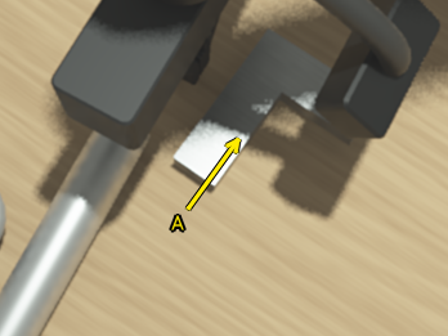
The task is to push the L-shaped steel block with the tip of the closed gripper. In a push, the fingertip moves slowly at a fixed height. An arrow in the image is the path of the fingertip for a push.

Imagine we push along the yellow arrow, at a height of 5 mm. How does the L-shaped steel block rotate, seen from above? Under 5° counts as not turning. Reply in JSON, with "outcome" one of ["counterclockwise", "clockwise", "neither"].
{"outcome": "neither"}
